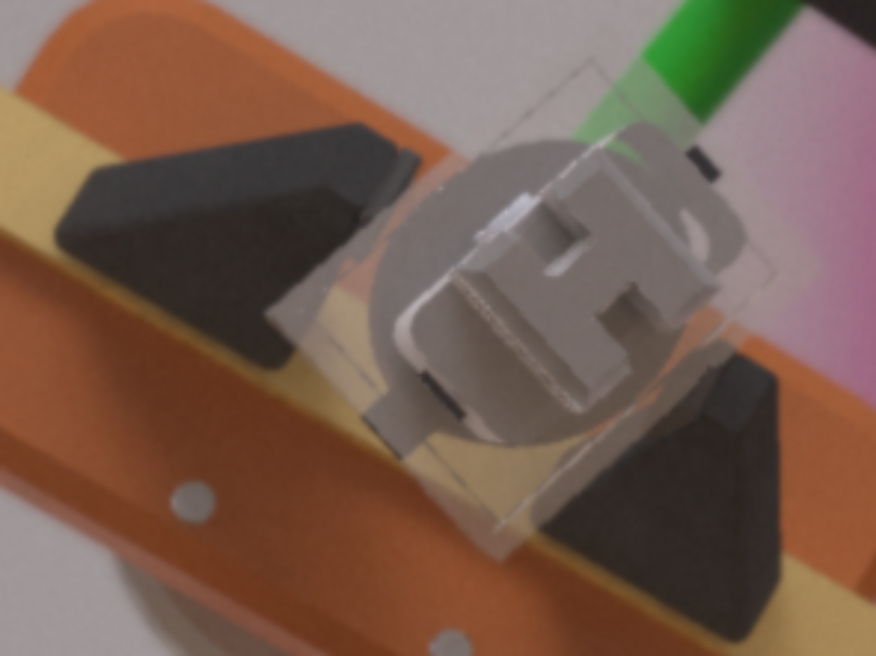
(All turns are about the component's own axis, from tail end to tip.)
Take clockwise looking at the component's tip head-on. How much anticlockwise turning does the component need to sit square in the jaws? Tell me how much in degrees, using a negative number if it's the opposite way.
17
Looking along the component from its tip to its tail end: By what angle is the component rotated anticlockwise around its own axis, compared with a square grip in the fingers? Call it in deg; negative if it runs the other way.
-17
